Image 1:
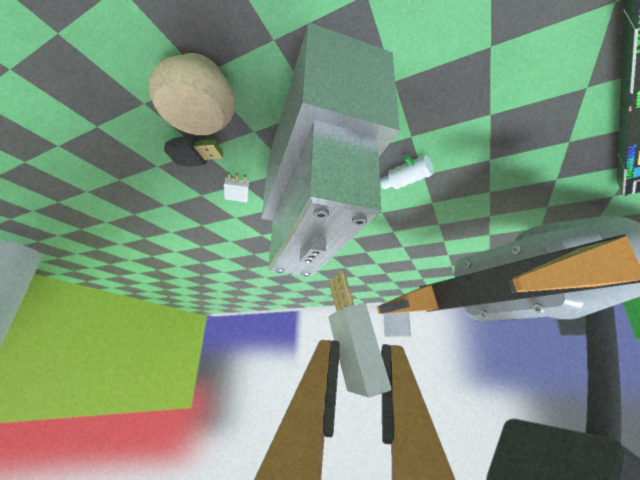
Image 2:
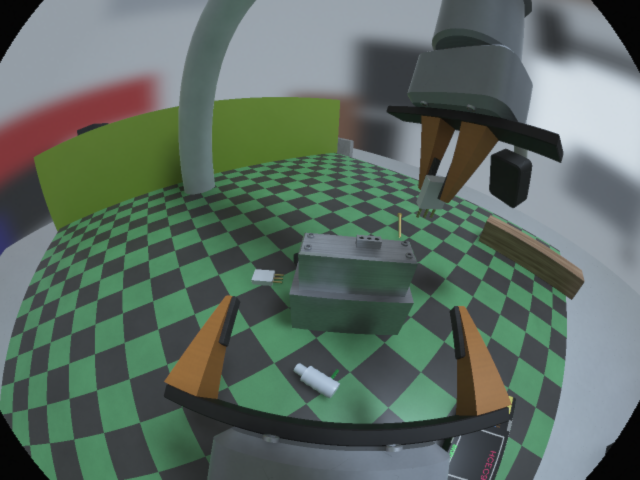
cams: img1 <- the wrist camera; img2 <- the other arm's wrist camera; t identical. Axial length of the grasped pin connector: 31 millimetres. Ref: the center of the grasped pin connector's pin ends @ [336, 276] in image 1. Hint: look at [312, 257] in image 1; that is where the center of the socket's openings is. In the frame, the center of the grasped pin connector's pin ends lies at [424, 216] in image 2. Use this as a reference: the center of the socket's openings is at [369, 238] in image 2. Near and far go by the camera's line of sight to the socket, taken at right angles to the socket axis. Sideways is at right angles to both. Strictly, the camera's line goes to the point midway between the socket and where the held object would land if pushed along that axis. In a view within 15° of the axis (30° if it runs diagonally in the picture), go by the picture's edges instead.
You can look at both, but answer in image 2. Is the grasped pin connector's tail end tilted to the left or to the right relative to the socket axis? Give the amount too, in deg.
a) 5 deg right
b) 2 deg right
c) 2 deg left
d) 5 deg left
a
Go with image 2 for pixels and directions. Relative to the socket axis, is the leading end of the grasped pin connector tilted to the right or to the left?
Left
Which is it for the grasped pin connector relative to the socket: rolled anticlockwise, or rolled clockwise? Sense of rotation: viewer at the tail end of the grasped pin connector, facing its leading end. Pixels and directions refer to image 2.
Anticlockwise
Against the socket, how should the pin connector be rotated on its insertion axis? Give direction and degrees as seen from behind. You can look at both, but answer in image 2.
Clockwise 6°
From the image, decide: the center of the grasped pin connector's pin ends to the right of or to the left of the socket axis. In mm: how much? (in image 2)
Right, 32.1 mm
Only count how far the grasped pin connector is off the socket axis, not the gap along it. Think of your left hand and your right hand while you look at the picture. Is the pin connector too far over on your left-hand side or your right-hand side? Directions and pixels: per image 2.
It's too far over on the right-hand side.
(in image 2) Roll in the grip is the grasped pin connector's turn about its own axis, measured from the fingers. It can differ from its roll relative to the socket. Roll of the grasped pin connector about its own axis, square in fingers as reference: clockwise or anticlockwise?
Clockwise
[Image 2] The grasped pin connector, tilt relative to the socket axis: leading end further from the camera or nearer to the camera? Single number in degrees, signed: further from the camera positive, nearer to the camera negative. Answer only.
17
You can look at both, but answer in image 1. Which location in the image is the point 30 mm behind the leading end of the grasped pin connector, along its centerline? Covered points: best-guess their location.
[367, 388]
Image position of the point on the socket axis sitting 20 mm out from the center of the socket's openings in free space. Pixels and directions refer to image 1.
[309, 306]
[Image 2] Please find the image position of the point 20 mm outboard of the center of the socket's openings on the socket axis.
[374, 210]
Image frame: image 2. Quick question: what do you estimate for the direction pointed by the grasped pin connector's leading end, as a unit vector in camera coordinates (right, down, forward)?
[0.01, 0.64, 0.77]
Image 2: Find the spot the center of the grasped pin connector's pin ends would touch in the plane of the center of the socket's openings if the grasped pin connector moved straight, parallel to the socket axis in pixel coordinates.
[417, 240]
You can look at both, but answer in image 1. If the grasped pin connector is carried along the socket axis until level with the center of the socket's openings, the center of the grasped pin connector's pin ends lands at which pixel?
[336, 219]
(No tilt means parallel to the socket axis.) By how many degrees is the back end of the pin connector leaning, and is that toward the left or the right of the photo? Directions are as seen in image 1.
16°, toward the right.
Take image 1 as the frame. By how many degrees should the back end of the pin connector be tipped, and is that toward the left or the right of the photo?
16°, toward the left.
